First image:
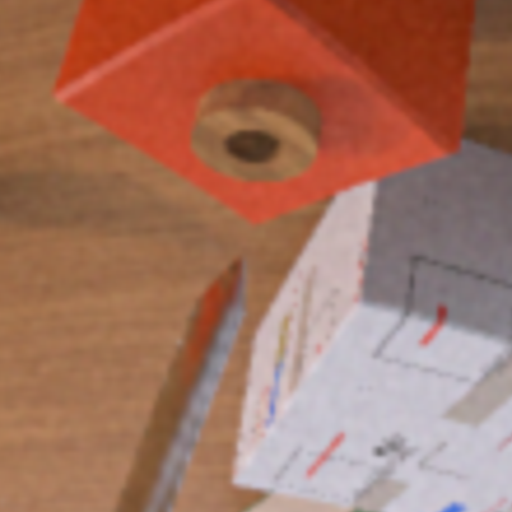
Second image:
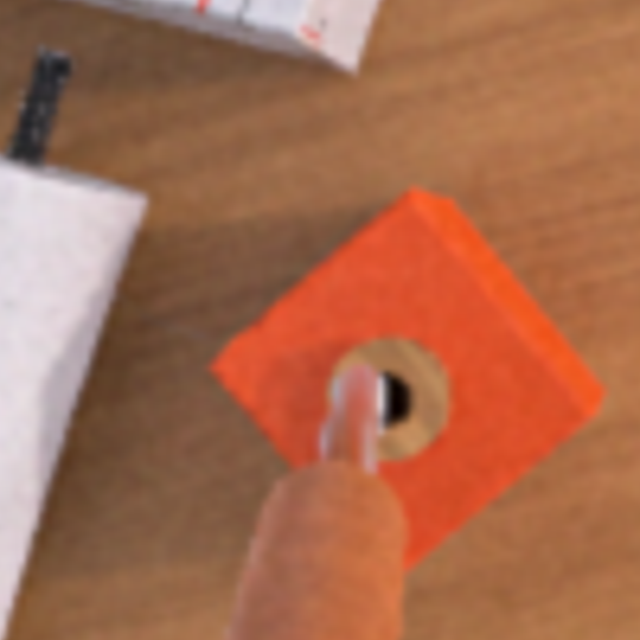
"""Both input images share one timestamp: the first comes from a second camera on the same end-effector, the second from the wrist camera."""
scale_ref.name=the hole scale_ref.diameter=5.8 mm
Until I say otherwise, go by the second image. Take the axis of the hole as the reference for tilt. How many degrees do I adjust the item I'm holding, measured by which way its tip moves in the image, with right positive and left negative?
6°

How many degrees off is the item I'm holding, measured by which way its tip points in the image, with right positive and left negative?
-6°

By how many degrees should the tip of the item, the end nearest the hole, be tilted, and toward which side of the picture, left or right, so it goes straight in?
6° to the right

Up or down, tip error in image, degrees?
Up 13°

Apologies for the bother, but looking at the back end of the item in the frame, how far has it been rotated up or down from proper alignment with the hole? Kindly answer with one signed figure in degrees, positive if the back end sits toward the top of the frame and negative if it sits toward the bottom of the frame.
-13°

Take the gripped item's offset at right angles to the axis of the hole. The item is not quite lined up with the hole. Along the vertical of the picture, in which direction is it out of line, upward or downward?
Upward

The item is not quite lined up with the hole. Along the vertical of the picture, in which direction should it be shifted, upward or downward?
Downward
